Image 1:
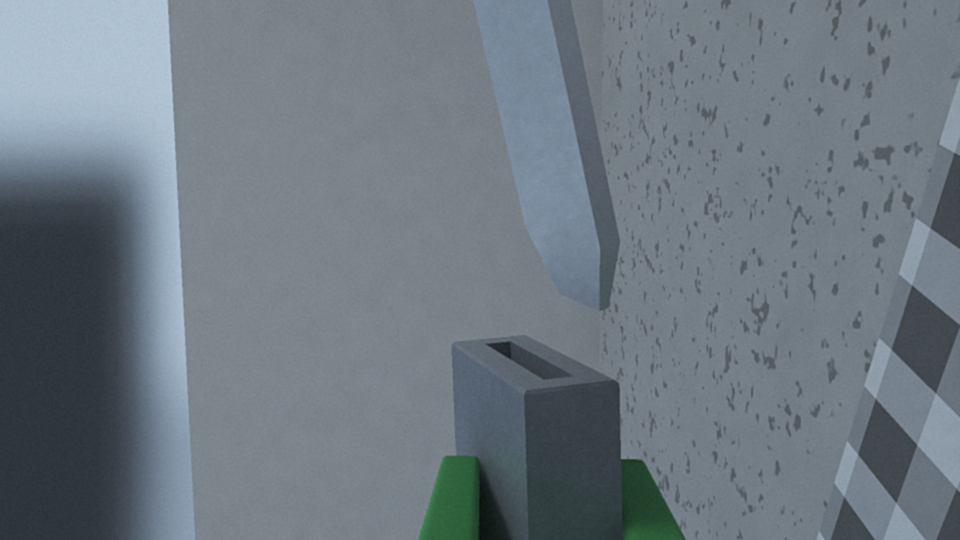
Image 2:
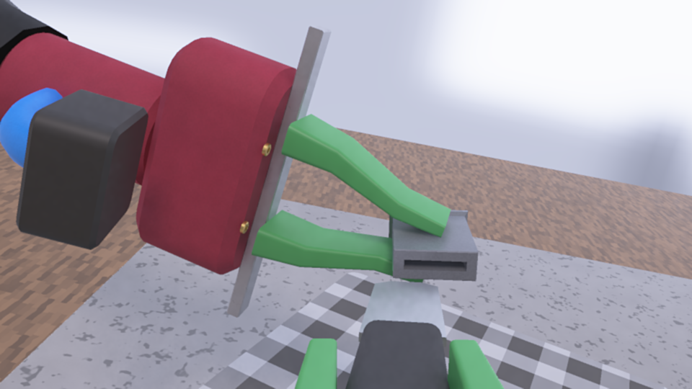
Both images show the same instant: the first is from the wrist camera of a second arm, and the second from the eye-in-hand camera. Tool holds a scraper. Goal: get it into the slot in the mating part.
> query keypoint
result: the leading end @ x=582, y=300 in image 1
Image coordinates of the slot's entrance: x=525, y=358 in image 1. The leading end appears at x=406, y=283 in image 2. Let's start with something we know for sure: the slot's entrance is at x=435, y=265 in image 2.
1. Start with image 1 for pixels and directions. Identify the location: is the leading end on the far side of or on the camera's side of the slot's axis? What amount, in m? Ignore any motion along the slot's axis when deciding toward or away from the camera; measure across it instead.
Camera's side, 0.0083 m

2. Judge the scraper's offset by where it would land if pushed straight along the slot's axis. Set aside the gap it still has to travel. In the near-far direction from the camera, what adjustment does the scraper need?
Move it farther from the camera.

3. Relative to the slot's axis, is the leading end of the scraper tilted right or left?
Right

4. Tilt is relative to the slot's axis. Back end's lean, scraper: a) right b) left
b

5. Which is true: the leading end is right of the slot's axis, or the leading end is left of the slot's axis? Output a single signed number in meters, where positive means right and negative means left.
+0.0071

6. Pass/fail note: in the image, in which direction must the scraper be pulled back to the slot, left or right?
Left

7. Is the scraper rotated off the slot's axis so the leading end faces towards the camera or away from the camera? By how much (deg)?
Away, 7.7°

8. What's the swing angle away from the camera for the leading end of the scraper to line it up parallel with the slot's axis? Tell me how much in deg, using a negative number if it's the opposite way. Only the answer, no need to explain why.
-7.7

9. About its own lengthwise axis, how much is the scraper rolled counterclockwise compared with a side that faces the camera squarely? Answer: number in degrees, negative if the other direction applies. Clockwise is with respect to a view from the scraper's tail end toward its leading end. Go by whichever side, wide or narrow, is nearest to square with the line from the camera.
+21.7
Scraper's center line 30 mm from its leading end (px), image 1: x=524, y=35
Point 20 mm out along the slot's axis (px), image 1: x=520, y=199
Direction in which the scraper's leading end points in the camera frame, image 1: [0.23, 0.95, 0.22]
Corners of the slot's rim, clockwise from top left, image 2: x=404, y=259, x=467, y=261, x=466, y=271, x=403, y=269
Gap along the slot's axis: 0.0085 m
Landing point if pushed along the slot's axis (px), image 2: x=405, y=273
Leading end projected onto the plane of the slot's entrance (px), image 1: x=584, y=373
